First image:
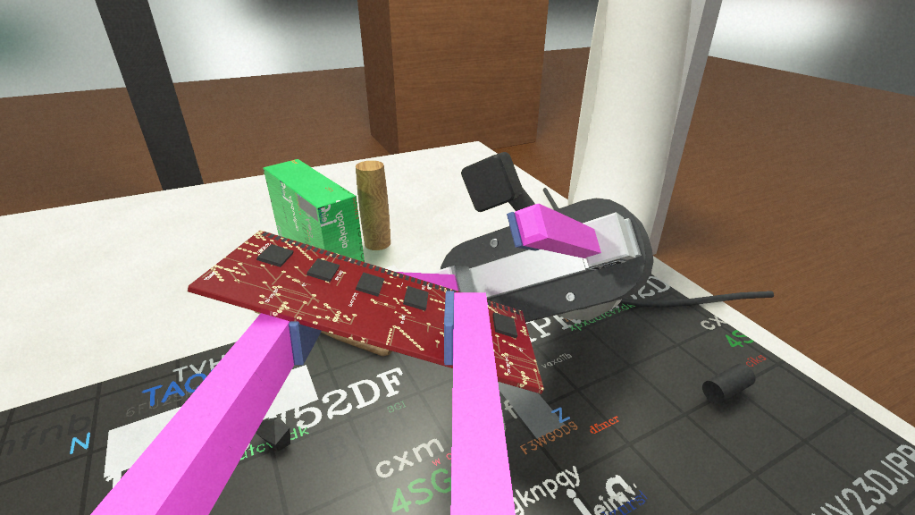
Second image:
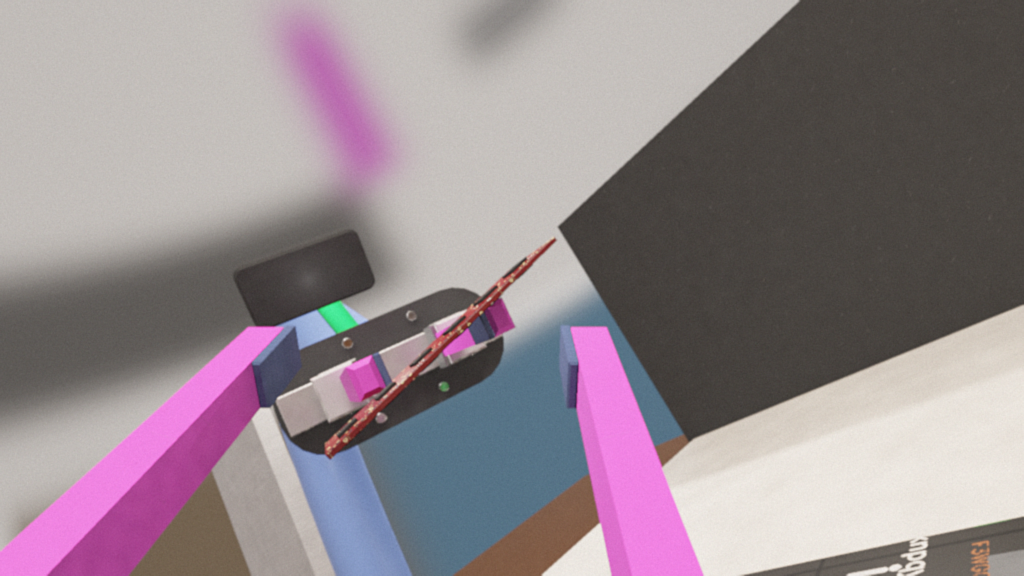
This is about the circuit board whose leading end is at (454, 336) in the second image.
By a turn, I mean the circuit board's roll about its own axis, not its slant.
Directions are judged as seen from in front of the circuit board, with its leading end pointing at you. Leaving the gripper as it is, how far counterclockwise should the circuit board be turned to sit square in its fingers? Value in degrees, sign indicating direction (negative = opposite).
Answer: -19

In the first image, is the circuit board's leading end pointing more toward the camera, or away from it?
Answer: Away
